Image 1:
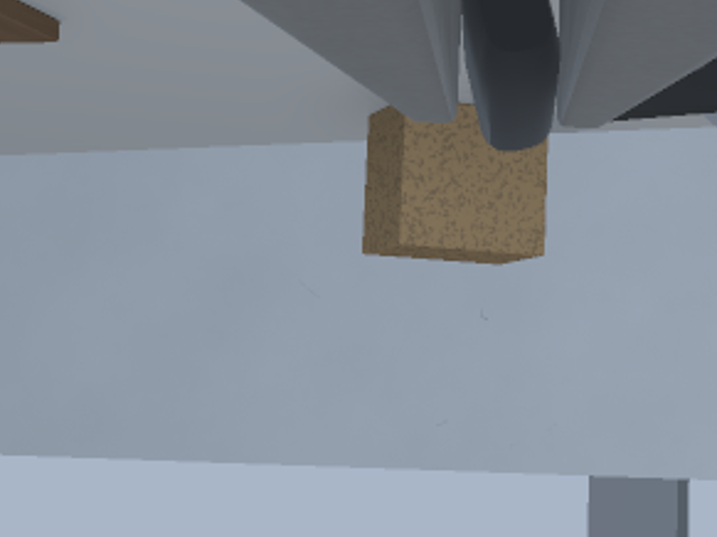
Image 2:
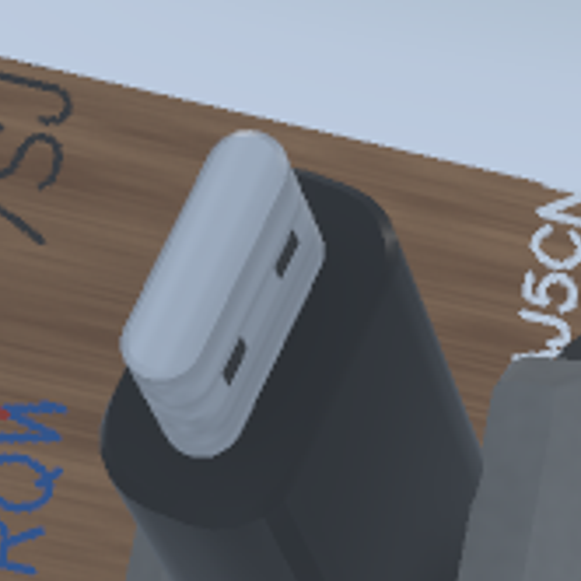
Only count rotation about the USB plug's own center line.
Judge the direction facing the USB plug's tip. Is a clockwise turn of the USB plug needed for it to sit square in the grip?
no

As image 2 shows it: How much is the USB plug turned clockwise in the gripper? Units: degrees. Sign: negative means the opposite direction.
15

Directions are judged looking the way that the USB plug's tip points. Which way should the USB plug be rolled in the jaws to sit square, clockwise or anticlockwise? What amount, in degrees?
clockwise, 15 deg
